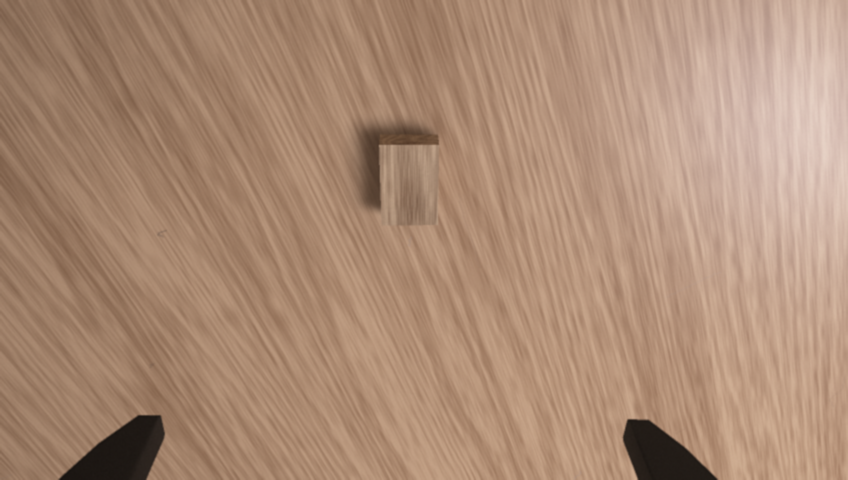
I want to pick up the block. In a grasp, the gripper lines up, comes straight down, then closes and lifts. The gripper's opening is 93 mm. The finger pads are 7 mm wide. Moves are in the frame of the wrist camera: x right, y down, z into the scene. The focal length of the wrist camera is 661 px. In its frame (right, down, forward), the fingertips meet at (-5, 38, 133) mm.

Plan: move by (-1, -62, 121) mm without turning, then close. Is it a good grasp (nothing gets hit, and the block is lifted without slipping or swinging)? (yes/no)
yes

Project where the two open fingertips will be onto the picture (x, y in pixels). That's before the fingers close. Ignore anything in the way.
(284, 175) and (526, 180)
